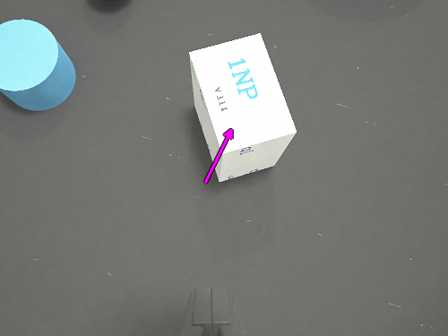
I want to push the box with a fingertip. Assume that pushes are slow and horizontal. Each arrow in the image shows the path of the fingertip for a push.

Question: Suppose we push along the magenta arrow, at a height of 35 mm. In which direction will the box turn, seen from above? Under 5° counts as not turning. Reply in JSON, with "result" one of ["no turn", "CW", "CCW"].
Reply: {"result": "CCW"}
